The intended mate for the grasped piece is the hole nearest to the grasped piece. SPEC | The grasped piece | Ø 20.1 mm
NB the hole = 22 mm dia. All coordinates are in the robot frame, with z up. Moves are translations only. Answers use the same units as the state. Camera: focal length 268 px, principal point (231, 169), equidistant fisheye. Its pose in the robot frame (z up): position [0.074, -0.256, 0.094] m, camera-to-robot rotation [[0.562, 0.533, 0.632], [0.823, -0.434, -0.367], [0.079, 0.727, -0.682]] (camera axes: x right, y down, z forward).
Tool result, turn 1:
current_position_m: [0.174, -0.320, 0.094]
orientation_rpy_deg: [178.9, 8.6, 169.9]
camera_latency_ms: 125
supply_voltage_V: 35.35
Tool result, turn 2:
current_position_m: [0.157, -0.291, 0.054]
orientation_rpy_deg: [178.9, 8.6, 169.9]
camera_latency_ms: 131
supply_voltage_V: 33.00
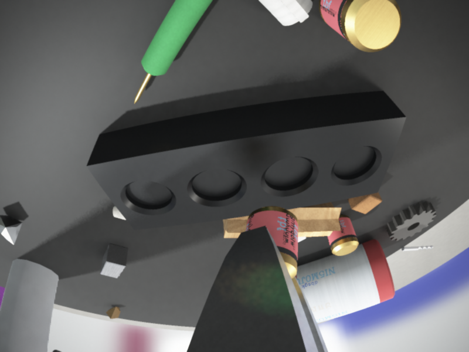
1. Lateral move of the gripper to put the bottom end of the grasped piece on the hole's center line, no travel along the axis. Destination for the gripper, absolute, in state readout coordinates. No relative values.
[0.159, -0.280, 0.054]

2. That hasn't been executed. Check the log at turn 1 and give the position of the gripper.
[0.174, -0.320, 0.094]

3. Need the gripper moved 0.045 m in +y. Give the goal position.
[0.157, -0.246, 0.054]

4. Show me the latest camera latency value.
131 ms
